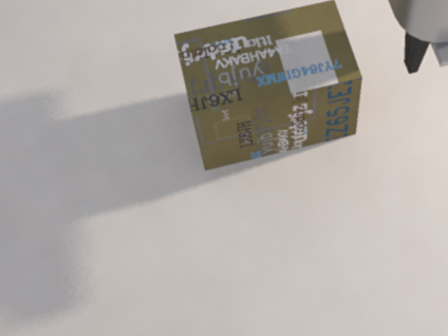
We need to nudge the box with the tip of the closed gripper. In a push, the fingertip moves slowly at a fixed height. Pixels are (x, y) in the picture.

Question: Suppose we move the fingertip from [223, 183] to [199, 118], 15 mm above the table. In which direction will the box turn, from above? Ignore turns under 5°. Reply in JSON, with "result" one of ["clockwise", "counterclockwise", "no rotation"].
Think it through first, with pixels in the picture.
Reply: In the picture, it goes mostly up.
The center of mass is at [268, 86]. Projected to the push's height, it's at [269, 103].
The push's line passes left of the center of mass.
Pushing up, left of the center of mass, turns it clockwise.
Answer: {"result": "clockwise"}
